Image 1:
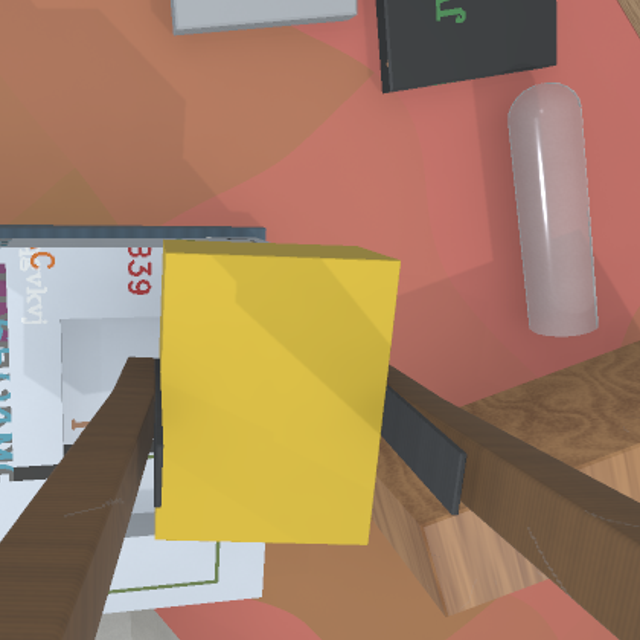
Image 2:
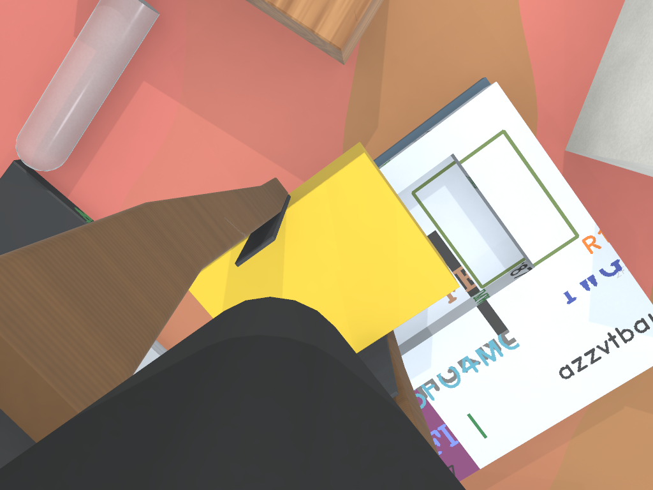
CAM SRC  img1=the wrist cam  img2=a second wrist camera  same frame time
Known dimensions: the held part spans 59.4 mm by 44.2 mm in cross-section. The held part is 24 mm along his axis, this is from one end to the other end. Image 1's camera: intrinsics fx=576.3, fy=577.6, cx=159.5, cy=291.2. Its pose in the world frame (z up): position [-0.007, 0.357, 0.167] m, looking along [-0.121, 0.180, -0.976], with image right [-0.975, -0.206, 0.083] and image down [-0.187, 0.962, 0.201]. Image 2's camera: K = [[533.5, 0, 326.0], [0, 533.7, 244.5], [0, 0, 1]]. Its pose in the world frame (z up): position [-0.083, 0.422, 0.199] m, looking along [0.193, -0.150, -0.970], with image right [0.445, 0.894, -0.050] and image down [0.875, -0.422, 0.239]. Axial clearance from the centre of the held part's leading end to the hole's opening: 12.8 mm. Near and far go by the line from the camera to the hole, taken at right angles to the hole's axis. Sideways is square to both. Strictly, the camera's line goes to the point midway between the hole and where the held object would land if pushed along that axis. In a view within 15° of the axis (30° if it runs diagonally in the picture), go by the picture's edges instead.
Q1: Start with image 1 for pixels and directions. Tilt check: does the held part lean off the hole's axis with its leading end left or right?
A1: right

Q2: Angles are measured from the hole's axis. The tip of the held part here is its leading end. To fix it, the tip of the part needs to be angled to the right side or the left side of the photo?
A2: It needs to be angled to the left side.

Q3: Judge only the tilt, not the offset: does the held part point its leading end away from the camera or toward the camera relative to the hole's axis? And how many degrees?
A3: away, 4.6°

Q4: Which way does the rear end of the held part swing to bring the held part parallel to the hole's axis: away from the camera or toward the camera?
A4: away

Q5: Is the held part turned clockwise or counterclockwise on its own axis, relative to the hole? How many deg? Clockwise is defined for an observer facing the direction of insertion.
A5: clockwise, 1.2°

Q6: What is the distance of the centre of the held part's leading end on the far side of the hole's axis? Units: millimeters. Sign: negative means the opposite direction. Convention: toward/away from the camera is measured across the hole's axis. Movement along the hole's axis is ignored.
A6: -6.9

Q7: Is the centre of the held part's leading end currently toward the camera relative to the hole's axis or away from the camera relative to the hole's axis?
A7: toward
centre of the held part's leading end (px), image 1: [251, 367]
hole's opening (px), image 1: [151, 430]
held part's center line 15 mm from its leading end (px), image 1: [263, 390]
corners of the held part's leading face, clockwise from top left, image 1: [163, 239], [356, 245], [332, 485], [154, 480]
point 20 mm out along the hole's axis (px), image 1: [164, 468]
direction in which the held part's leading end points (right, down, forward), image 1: [-0.01, -0.19, 0.98]
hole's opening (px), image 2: [416, 265]
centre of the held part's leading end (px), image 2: [323, 257]
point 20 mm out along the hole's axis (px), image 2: [421, 280]
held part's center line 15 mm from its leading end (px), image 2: [321, 274]
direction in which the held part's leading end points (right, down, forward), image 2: [0.01, -0.30, 0.95]
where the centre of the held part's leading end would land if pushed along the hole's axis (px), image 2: [326, 249]
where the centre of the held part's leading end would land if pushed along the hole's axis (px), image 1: [236, 351]
